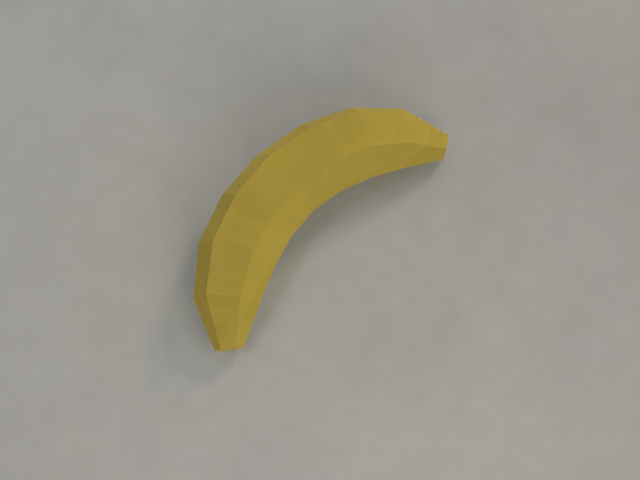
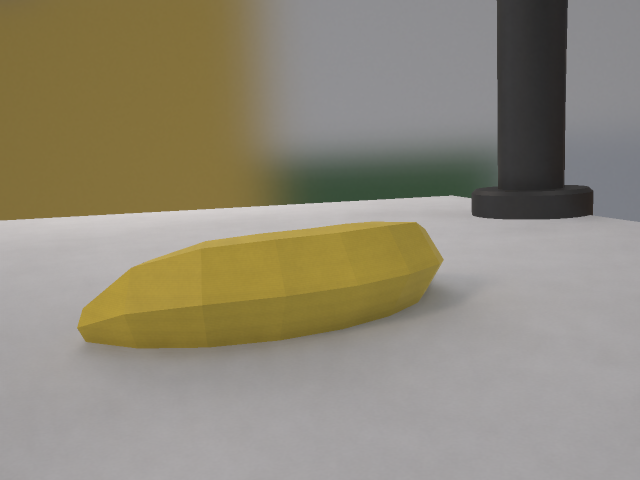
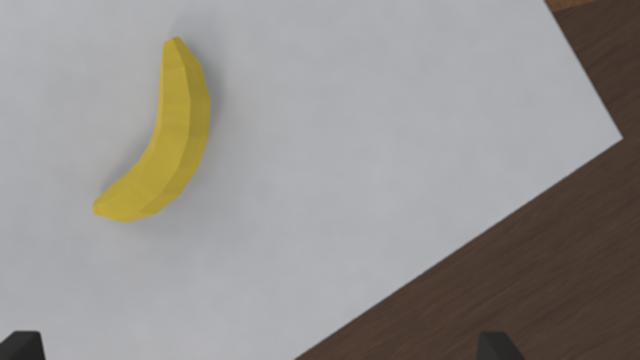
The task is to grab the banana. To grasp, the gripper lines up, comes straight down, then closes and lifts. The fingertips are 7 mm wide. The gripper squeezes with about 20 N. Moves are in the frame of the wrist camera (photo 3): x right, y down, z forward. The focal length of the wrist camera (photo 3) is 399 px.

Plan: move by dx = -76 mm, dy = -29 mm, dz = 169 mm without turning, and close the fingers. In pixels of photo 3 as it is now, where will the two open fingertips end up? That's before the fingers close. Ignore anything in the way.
(105, 198) and (266, 199)

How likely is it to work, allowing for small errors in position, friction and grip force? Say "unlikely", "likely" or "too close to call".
unlikely

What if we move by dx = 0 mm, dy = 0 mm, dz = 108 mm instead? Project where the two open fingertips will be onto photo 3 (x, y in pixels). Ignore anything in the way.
(188, 259) and (395, 260)
